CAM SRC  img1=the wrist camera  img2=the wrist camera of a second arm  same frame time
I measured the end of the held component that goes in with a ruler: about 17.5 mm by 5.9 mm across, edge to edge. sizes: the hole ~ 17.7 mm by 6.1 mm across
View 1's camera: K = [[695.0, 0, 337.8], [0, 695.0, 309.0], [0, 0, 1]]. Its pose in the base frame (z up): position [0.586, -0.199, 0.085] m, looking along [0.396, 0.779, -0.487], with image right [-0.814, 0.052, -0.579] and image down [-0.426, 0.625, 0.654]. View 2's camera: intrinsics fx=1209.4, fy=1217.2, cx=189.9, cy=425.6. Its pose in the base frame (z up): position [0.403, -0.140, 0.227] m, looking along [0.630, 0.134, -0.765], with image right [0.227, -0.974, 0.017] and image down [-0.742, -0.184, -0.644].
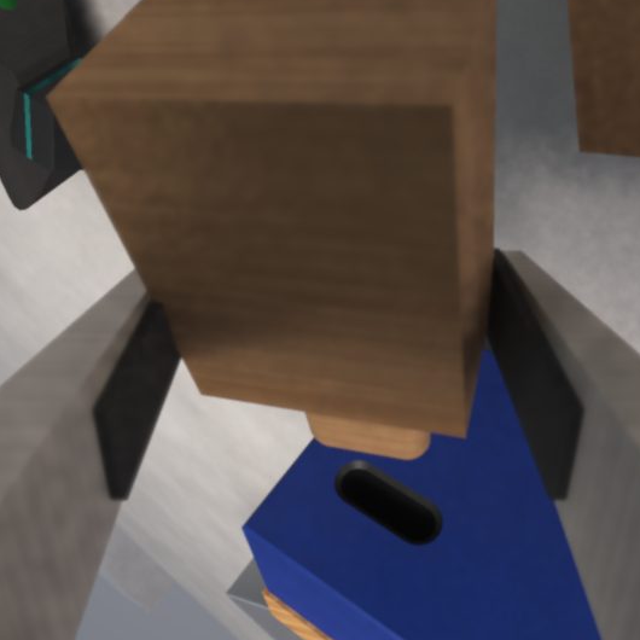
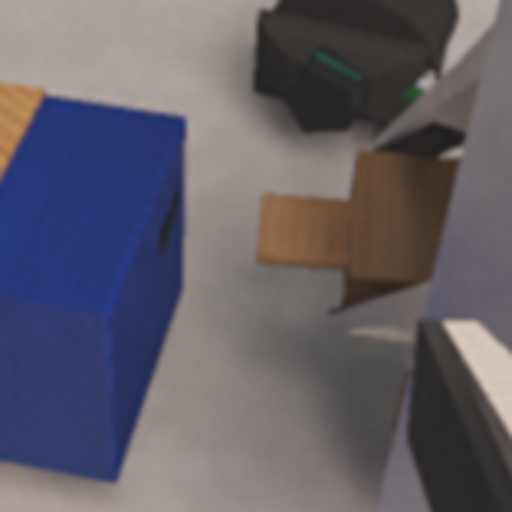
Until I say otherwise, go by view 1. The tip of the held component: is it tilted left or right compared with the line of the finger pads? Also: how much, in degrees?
8.9° right

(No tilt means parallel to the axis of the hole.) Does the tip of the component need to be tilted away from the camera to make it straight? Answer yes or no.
yes

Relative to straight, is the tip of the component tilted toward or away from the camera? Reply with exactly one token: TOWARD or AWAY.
TOWARD

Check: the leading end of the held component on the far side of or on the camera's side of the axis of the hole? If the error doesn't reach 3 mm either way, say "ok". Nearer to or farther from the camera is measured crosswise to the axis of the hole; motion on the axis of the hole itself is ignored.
ok

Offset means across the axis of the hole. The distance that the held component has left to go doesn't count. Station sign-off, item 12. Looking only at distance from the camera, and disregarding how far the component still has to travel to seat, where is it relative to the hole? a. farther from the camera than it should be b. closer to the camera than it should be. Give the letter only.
a

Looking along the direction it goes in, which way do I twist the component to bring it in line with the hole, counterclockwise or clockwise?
Twist it 19.4° clockwise.

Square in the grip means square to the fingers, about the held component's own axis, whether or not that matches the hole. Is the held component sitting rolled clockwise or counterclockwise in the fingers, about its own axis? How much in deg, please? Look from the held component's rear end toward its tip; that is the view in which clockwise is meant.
16.4° clockwise

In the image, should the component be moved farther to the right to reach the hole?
Yes

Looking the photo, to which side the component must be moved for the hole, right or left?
Right

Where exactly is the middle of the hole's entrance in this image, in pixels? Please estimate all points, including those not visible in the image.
[387, 501]

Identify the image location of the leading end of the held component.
[370, 435]

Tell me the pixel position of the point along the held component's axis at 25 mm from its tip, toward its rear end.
[344, 321]

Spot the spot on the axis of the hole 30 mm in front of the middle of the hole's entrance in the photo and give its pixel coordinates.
[388, 407]

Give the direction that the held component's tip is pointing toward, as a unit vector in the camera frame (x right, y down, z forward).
[0.15, 0.66, 0.73]

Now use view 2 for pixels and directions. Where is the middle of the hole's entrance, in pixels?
[168, 223]

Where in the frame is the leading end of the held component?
[258, 228]

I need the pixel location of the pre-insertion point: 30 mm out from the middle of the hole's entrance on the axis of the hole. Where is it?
[297, 244]

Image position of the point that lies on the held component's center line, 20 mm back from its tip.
[346, 235]

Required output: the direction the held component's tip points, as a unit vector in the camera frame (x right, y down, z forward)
[-0.99, -0.09, 0.07]

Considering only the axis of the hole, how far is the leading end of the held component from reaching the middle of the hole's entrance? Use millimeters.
20.4 mm

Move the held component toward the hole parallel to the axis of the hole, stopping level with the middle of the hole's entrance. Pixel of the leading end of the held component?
[171, 214]

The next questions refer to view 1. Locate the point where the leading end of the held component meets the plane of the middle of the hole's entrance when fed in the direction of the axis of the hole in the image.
[372, 494]
